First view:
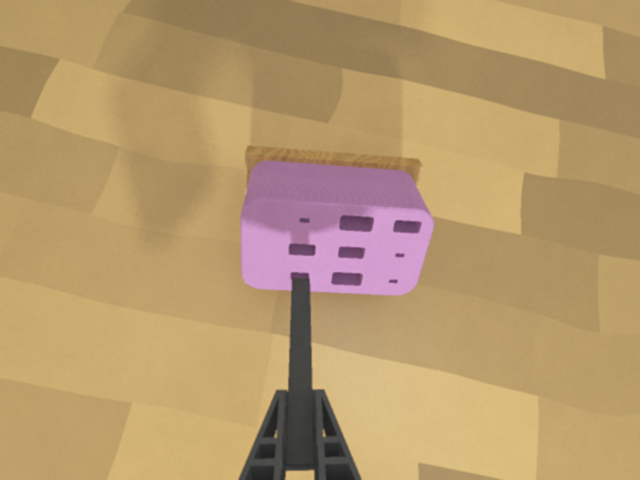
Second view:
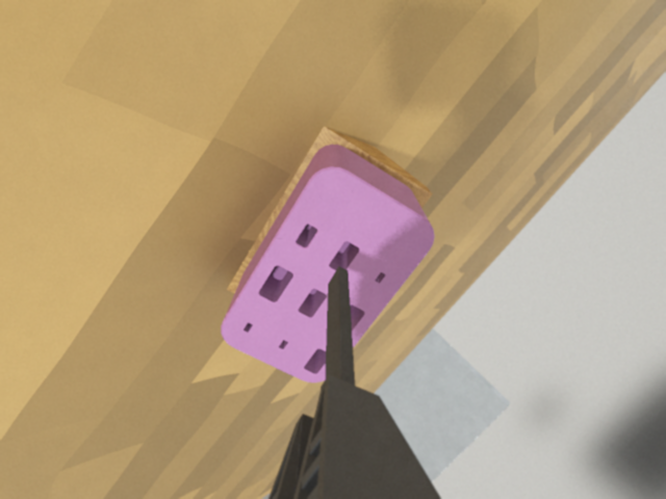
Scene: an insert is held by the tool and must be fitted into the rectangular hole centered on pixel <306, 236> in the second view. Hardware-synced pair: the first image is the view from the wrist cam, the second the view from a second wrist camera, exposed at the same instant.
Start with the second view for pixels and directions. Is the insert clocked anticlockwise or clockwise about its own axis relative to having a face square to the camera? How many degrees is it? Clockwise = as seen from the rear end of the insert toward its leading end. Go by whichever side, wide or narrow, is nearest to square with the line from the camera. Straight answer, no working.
Clockwise, 29 degrees
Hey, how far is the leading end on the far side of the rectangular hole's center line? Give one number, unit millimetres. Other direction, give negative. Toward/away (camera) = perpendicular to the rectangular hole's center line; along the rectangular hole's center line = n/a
6.0
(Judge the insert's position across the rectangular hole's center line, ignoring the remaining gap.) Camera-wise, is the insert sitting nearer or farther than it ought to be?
farther
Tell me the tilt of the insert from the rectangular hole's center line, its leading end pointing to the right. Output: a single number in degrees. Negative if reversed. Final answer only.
0
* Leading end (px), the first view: (300, 281)
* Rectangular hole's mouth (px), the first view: (299, 276)
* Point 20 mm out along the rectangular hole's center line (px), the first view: (299, 304)
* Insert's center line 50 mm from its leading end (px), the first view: (300, 376)
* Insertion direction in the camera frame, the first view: [-0.04, -0.55, 0.84]
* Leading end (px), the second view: (337, 277)
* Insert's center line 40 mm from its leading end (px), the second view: (339, 354)
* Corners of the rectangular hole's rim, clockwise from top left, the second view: (307, 223), (318, 230), (306, 249), (294, 243)
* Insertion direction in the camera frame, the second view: [0.00, -0.40, 0.92]
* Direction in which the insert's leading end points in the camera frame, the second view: [0.00, -0.40, 0.92]
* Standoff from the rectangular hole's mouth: 19.6 mm
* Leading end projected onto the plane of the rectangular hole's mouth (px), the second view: (337, 253)
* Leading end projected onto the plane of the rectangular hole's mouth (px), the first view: (301, 255)
